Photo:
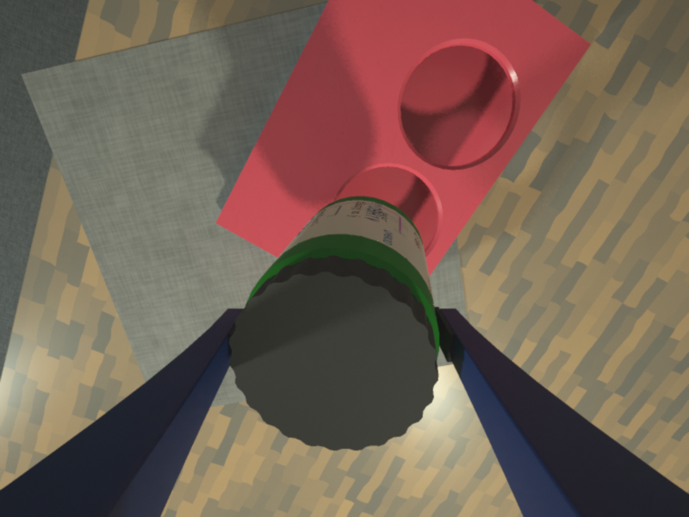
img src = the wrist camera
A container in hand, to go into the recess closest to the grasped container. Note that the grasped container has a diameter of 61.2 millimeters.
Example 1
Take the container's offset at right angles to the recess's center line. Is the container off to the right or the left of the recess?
It's off to the left.

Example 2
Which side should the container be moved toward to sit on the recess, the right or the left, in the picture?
right

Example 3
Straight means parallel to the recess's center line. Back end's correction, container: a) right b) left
a

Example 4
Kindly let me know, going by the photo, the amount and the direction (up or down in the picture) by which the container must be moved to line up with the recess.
Up, 8.4 mm

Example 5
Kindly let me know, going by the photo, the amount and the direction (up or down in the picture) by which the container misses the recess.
Down, 8.4 mm

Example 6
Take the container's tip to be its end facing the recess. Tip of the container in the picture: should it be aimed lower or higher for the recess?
lower

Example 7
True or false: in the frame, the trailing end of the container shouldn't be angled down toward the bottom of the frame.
True
